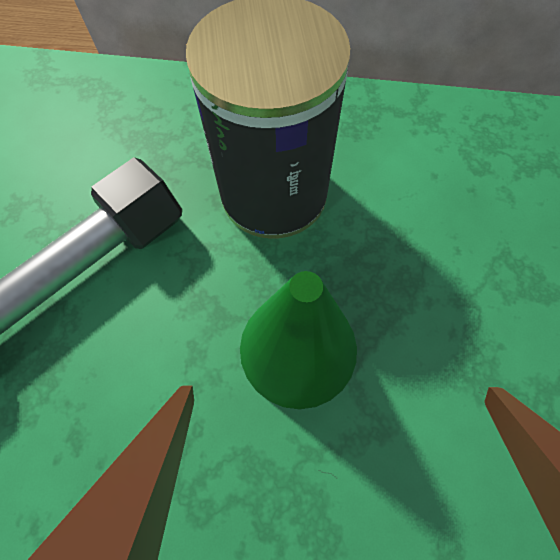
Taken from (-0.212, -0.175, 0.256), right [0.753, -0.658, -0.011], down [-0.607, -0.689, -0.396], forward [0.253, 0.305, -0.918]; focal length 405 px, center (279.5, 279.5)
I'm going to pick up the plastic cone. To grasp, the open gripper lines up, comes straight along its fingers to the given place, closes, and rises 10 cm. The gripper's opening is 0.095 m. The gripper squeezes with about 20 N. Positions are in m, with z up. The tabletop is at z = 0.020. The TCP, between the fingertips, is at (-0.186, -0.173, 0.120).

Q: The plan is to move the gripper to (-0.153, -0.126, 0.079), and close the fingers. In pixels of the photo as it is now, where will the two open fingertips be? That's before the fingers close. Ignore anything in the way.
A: (209, 280) and (409, 281)

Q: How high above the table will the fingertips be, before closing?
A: 0.059 m

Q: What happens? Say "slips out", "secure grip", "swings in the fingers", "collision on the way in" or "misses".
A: secure grip

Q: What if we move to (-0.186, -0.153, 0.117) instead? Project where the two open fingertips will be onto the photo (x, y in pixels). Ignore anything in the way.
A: (161, 349) and (434, 350)
